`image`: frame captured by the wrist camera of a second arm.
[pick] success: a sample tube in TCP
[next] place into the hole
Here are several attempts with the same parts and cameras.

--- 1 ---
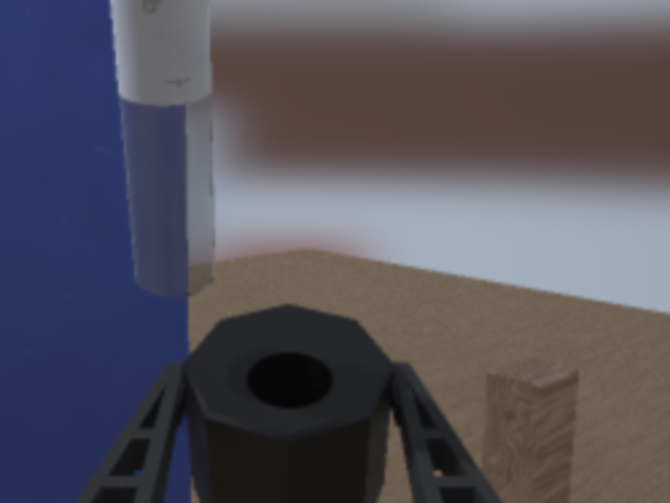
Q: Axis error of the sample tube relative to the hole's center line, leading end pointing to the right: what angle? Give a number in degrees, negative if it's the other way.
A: -1.6
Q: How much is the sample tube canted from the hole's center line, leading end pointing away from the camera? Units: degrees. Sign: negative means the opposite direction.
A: 0.3
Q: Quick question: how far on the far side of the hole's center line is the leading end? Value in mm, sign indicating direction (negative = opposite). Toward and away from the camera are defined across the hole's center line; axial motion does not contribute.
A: 10.2
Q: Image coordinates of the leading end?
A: (175, 277)
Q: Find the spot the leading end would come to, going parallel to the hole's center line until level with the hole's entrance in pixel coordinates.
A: (182, 356)

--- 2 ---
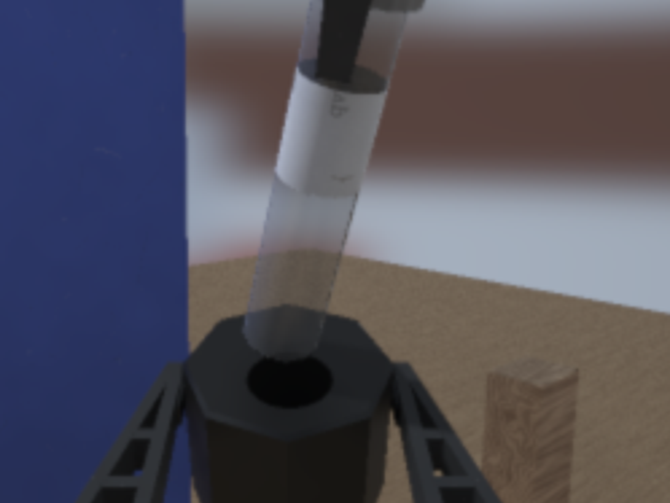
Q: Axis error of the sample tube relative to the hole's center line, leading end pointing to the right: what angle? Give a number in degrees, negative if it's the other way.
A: -10.8
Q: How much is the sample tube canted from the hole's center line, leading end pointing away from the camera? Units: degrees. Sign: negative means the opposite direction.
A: 2.6
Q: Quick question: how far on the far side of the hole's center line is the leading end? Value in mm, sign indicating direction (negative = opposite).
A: 7.9
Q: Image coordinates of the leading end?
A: (280, 338)
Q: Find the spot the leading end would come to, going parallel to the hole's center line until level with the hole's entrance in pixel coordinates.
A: (280, 356)

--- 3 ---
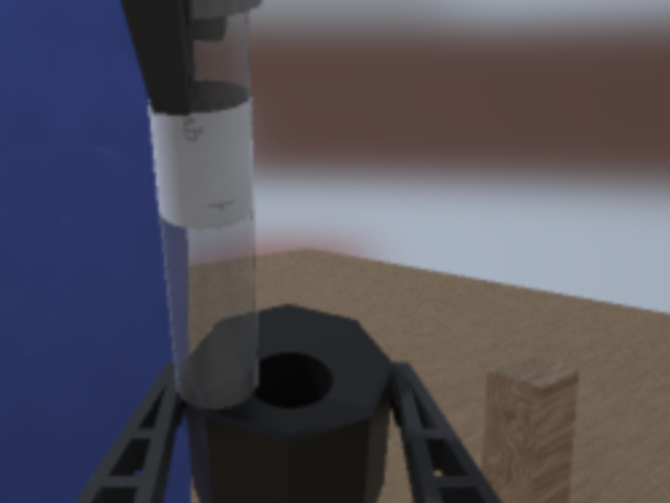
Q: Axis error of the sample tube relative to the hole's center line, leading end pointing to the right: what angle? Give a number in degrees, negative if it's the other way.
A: 0.0
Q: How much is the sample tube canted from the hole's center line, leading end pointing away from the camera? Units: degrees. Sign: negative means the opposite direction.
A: 0.0
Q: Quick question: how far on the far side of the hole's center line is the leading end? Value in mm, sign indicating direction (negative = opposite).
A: -6.3
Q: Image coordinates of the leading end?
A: (217, 384)
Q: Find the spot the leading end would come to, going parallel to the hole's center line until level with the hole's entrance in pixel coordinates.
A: (218, 401)

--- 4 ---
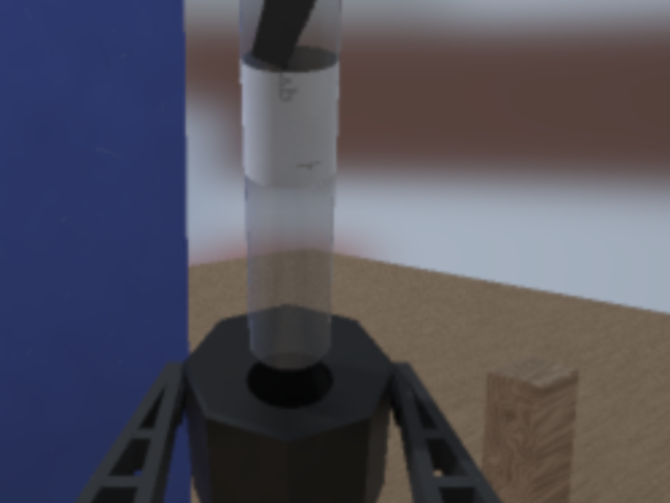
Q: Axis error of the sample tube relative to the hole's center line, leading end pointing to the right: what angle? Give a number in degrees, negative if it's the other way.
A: 0.0
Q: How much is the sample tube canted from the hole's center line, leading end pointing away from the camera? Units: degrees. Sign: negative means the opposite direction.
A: 0.0
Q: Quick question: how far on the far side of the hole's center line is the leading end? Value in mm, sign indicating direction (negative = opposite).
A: 0.0
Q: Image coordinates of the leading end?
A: (289, 347)
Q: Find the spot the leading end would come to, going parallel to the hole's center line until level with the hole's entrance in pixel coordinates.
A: (289, 379)

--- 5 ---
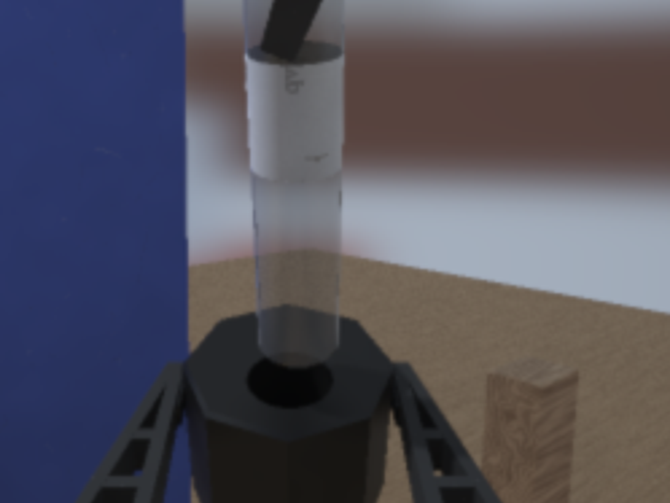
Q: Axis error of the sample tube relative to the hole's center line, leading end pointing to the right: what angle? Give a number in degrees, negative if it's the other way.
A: 1.1
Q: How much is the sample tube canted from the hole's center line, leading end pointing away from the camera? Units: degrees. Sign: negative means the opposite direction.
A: -1.1
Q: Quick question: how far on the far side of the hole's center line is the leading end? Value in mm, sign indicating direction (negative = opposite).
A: -0.3
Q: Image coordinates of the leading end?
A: (298, 345)
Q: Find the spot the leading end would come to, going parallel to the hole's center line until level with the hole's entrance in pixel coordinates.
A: (298, 379)

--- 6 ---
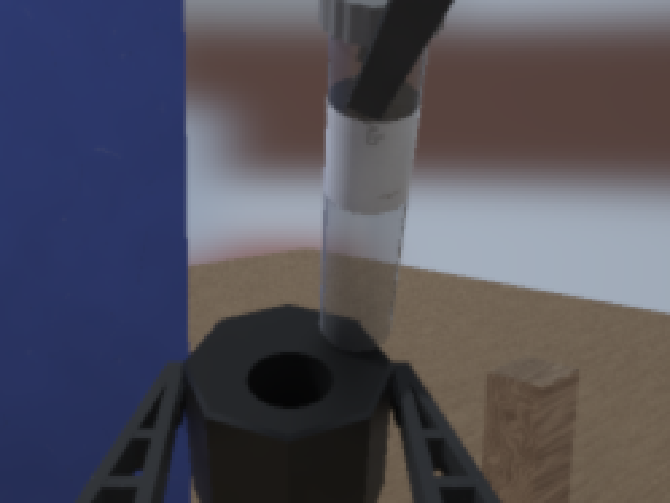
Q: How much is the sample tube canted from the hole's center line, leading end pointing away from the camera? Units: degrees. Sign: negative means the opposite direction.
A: 11.9
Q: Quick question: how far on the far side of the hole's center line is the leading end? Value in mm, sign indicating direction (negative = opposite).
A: 18.0
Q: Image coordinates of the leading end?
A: (354, 327)
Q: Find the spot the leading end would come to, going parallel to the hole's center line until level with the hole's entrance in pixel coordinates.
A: (354, 333)

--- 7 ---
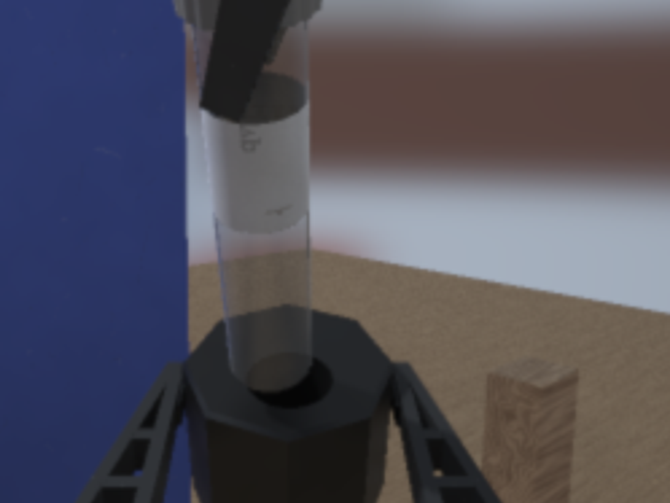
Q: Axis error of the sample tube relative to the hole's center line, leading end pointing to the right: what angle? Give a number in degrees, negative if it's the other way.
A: 1.6
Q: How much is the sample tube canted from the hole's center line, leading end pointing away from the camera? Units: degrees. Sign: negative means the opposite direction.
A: 10.0
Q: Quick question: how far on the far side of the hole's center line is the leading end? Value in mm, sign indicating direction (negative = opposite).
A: -4.2
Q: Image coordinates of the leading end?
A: (270, 362)
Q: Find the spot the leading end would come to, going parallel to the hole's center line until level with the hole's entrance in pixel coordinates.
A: (271, 391)

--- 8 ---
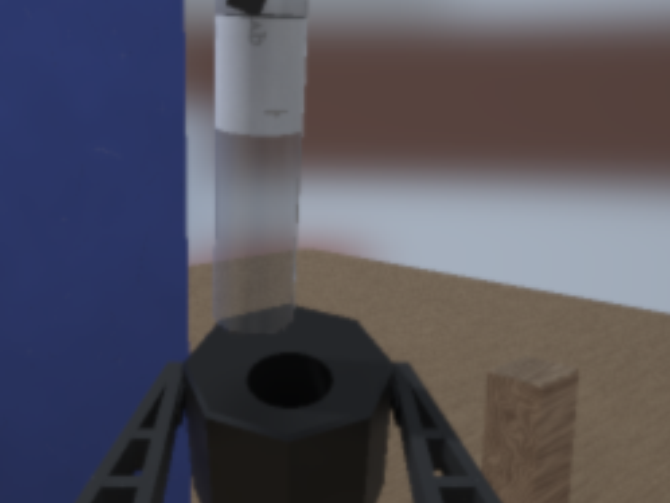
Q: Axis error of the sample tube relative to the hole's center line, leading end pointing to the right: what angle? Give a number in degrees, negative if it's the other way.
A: -2.6
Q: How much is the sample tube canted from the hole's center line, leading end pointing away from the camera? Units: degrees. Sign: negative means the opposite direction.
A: -10.2
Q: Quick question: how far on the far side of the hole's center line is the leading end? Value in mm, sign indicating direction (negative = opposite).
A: 3.0
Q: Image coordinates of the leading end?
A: (253, 320)
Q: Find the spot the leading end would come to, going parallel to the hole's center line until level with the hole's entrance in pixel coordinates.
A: (255, 370)
